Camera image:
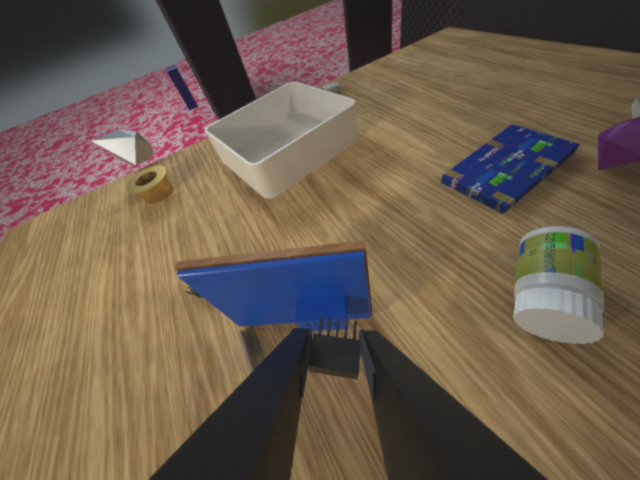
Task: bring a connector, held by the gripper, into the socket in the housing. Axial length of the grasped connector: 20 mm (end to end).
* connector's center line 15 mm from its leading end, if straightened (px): (340, 359)
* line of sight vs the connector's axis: 66°
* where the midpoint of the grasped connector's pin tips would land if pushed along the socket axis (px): (337, 301)
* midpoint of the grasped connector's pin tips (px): (338, 320)

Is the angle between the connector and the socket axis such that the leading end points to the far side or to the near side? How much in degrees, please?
3° to the far side
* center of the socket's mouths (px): (322, 325)

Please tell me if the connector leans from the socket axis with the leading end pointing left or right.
right

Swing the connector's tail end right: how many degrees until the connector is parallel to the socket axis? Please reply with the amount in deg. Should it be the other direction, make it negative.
+8
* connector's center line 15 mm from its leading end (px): (334, 358)

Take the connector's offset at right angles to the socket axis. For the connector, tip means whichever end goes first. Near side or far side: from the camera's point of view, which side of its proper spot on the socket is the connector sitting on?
Near side
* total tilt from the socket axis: 9°
